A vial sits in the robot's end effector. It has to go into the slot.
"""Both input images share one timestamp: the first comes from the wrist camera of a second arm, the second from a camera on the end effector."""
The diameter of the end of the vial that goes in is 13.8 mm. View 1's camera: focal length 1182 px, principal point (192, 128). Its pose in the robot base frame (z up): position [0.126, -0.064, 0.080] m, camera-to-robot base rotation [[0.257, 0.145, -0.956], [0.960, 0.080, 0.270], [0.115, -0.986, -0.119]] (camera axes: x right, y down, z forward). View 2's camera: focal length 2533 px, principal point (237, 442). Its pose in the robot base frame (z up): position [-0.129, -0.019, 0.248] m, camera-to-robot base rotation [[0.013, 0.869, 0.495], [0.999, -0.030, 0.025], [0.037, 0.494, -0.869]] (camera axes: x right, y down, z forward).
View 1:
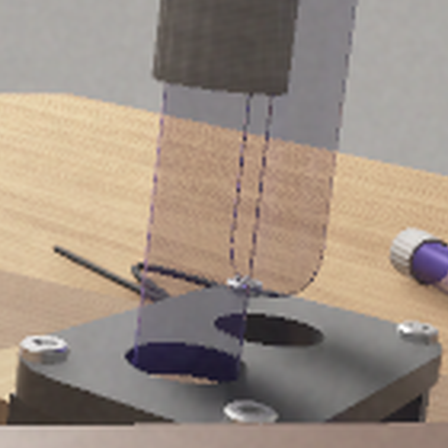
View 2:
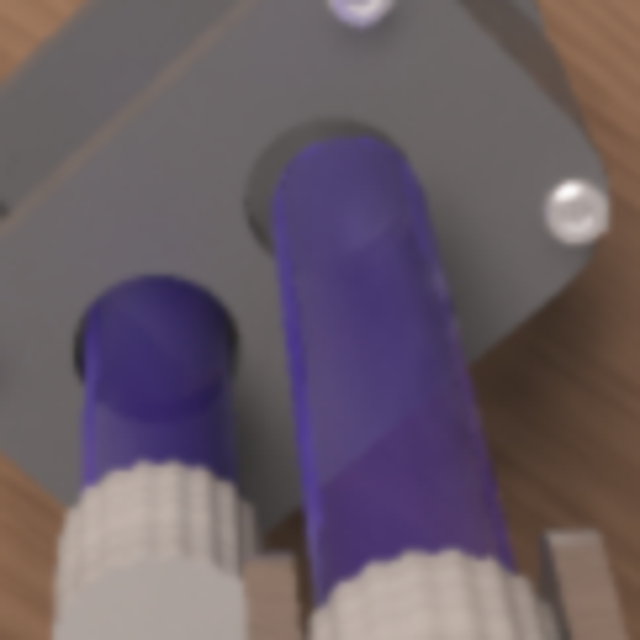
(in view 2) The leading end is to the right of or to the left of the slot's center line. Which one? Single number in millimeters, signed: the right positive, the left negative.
1
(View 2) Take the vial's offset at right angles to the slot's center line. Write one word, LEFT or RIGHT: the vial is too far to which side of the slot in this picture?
RIGHT
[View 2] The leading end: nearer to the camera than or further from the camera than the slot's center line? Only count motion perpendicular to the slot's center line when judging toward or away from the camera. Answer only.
nearer
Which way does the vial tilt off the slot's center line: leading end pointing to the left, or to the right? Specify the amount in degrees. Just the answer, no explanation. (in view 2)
0°
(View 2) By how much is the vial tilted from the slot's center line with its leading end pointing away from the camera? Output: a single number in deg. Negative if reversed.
0
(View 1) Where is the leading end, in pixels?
(270, 295)
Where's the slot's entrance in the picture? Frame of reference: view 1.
(269, 329)
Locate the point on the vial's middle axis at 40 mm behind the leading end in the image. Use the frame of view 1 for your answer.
(304, 27)
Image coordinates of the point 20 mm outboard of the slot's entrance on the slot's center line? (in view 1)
(286, 195)
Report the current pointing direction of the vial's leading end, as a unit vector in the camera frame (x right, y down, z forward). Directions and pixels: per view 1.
[-0.12, 0.99, 0.12]
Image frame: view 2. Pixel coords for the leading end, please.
(343, 183)
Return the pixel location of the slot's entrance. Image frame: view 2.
(331, 198)
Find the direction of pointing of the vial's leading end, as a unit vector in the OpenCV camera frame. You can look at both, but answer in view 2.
[-0.04, -0.49, 0.87]
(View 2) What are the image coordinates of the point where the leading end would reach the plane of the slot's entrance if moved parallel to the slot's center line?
(340, 164)
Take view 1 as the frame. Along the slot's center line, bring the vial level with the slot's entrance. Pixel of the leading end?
(267, 322)
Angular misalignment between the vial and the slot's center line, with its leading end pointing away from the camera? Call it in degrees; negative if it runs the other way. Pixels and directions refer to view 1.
0
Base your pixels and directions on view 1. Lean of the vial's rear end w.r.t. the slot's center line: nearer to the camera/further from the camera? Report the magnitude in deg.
0°
